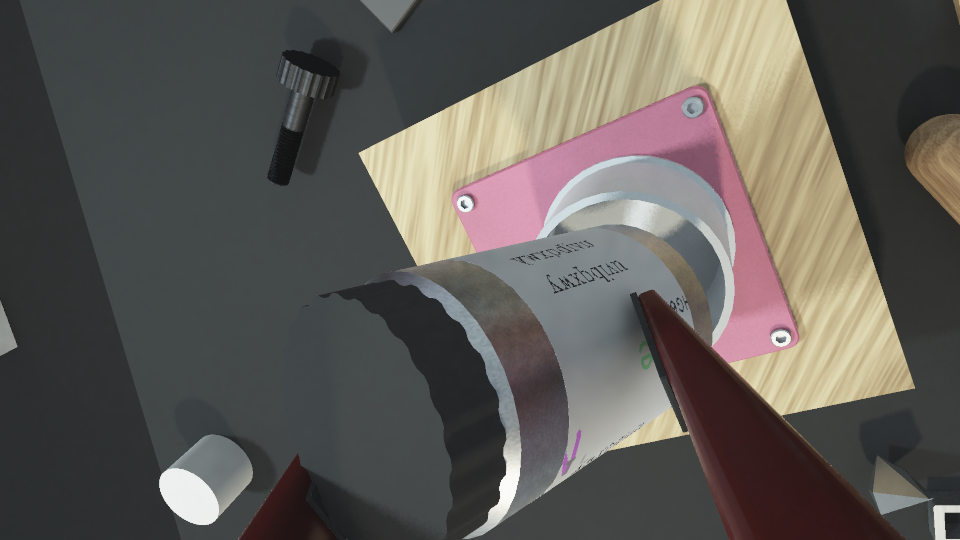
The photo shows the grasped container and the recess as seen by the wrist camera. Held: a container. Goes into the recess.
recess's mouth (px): [624, 290]
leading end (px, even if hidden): [623, 318]
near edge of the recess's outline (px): [644, 201]
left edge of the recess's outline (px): [533, 269]
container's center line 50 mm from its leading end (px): [498, 371]
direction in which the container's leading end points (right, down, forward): [0.69, -0.17, 0.70]
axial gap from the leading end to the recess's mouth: 12.3 mm
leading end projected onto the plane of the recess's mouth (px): [627, 299]
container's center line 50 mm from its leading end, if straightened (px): [598, 429]
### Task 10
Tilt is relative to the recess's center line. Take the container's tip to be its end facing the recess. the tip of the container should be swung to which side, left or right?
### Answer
left
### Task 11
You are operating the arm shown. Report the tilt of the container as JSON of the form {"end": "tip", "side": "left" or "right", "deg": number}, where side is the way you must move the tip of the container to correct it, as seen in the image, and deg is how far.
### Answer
{"end": "tip", "side": "left", "deg": 27}
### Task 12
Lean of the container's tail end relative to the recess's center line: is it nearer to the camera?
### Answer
yes
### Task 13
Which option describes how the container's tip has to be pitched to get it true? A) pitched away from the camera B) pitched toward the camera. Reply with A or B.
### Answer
B
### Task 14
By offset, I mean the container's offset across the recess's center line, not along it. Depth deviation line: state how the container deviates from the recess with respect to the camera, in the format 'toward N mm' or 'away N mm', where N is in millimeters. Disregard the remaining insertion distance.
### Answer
away 2.4 mm
